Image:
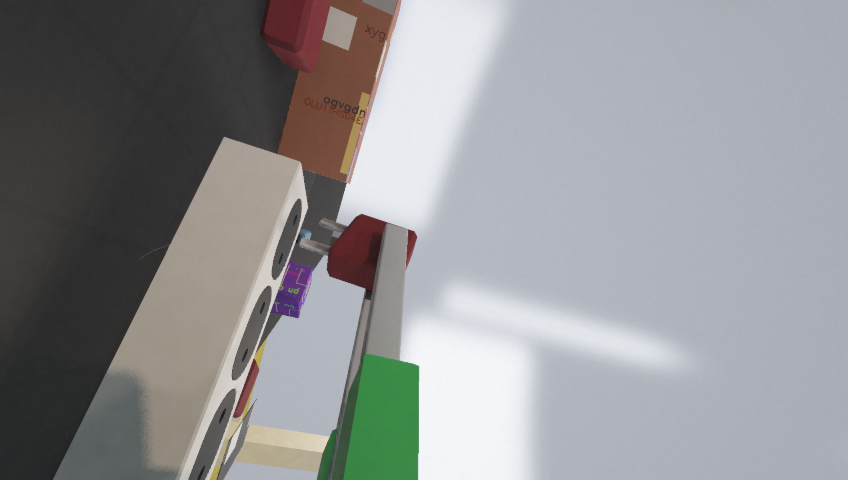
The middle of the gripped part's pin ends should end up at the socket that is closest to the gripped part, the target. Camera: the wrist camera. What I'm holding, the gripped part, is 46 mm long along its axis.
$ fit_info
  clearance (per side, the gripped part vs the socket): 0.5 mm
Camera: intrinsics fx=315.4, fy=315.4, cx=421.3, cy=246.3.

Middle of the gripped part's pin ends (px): (311, 231)
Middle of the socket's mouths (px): (288, 238)
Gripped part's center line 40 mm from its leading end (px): (394, 259)
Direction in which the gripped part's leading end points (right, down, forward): [-0.95, -0.32, 0.03]
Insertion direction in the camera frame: [-0.94, -0.28, -0.20]
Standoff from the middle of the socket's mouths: 8.7 mm
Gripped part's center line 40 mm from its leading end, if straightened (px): (395, 255)
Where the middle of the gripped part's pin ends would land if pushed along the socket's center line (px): (292, 225)
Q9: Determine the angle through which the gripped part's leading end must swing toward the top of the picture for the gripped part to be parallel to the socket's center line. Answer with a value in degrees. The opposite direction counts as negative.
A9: -3
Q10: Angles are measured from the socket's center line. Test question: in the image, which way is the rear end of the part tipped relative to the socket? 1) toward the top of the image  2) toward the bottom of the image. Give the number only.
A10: 2
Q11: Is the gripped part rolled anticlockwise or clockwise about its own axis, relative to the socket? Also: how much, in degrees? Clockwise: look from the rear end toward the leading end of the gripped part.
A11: Clockwise, 36°
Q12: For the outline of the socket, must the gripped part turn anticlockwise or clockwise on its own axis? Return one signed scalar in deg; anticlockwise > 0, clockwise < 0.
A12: 36
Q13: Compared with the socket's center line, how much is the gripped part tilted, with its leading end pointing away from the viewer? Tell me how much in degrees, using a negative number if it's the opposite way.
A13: 13
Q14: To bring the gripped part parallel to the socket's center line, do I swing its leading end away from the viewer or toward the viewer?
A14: Toward
